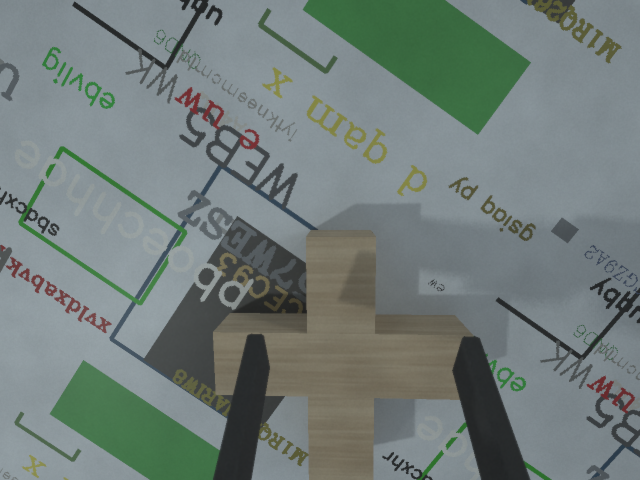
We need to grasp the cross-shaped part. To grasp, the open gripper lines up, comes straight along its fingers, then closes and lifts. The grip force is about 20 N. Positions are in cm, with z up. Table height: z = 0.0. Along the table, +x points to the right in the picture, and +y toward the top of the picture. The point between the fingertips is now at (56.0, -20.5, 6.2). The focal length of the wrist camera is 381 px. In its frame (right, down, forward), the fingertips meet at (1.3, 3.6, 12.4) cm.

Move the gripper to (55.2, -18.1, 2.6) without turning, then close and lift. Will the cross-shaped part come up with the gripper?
Yes

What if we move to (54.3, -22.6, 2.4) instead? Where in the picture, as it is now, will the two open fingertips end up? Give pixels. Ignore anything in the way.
(246, 358) and (386, 360)
